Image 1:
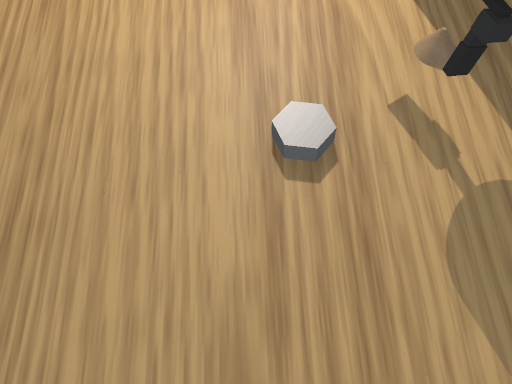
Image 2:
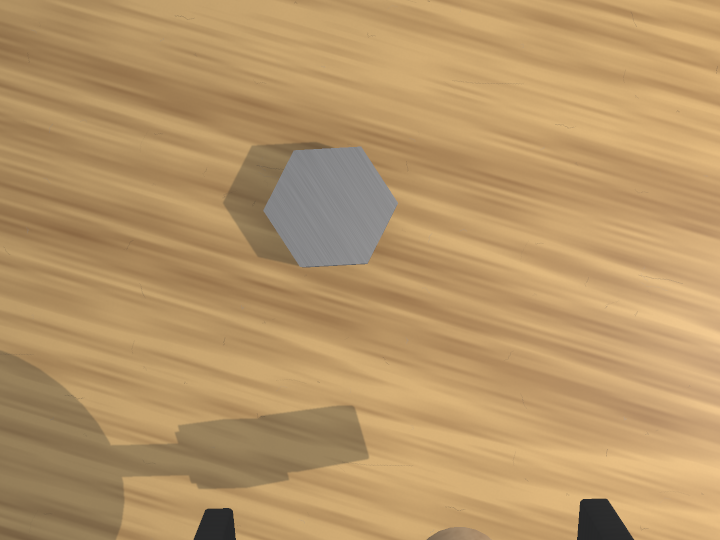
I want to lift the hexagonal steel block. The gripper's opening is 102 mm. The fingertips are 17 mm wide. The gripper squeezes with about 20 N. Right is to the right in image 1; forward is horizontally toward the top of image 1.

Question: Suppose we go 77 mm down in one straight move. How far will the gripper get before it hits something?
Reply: About 70 mm
